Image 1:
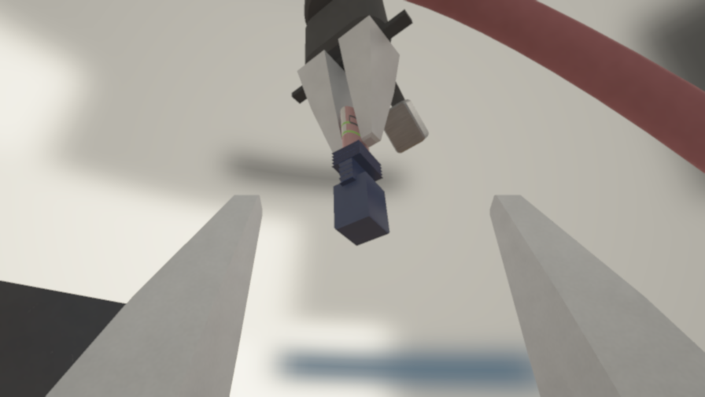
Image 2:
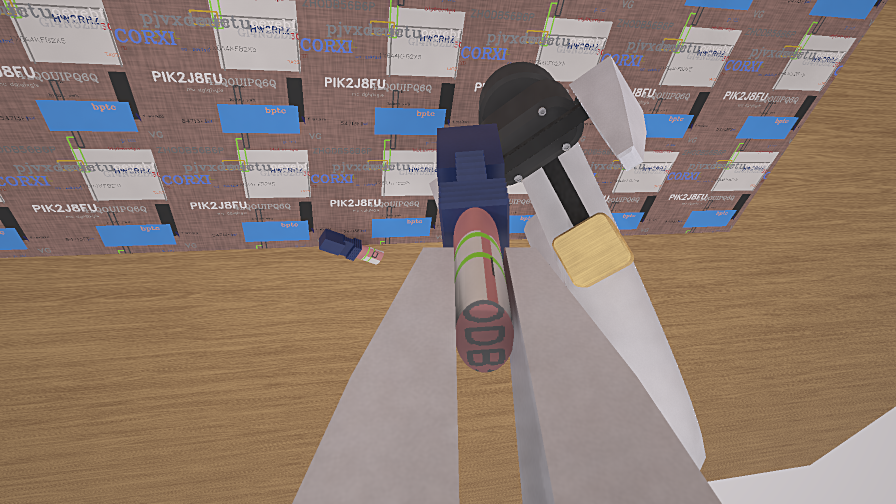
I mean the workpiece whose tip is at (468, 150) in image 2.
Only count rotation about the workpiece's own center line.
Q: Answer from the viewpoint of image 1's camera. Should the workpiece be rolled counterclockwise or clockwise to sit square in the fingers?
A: counterclockwise

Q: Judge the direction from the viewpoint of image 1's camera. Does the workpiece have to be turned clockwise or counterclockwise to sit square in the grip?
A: counterclockwise

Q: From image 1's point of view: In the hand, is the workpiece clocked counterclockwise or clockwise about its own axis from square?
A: clockwise

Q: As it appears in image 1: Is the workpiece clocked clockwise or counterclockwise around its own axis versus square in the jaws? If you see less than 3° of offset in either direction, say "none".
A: clockwise

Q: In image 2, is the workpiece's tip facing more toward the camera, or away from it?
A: away
